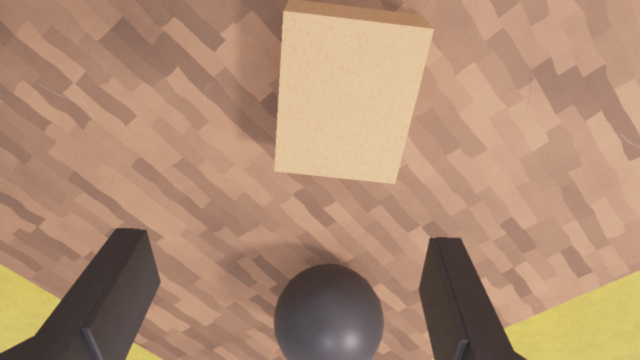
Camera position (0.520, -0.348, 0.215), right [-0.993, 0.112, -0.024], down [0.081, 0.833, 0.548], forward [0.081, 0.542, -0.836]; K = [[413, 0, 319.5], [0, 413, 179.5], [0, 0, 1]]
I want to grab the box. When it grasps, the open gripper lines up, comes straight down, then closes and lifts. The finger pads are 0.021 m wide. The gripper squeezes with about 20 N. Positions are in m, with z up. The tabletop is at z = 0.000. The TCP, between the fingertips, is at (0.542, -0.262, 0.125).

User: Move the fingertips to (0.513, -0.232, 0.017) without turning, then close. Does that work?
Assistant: No

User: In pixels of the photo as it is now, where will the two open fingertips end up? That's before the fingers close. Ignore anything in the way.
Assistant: (293, 155) and (438, 159)

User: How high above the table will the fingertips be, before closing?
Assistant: 0.017 m

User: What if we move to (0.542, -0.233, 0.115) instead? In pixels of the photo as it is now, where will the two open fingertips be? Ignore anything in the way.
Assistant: (191, 296) and (416, 302)

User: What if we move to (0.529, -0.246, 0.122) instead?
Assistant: (212, 284) and (460, 292)

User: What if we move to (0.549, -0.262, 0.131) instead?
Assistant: (120, 273) and (399, 281)
